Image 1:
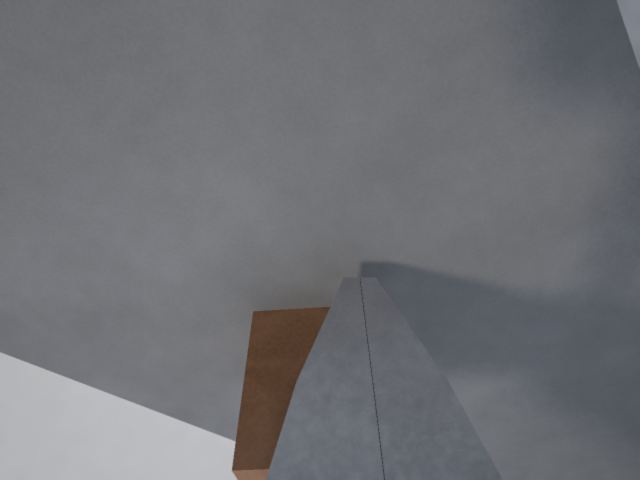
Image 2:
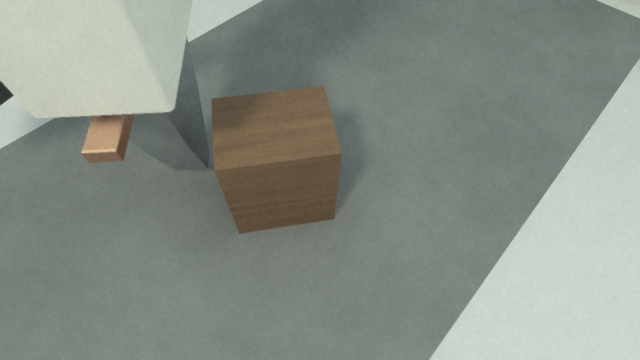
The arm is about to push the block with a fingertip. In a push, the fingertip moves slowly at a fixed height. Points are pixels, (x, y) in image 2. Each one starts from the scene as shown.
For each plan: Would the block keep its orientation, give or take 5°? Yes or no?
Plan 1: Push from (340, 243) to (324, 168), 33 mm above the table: No
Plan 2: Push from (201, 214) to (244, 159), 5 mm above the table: No
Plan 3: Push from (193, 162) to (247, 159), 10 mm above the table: No
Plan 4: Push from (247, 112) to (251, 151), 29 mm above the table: No
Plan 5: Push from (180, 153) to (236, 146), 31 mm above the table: No
